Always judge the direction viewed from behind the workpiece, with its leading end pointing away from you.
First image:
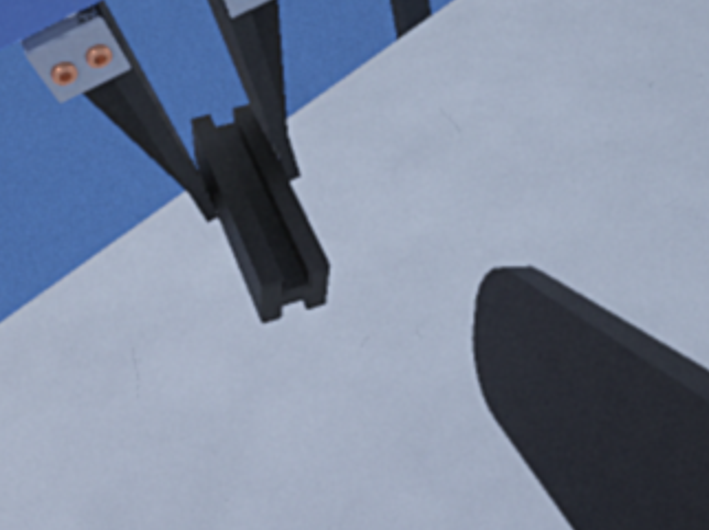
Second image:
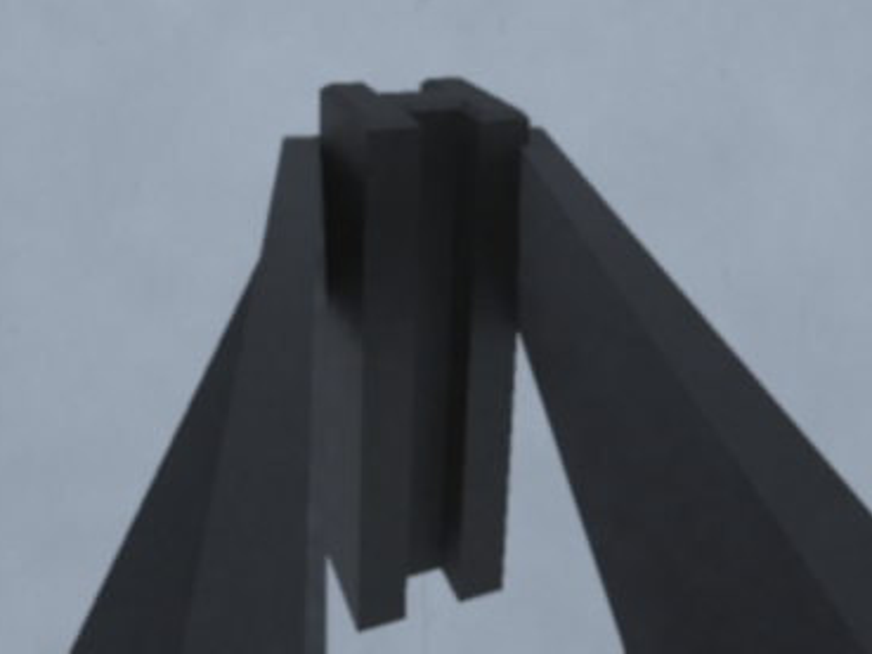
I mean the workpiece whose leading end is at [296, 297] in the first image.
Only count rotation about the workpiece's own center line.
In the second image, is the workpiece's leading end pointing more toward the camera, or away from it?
Away

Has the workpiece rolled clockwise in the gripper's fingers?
No
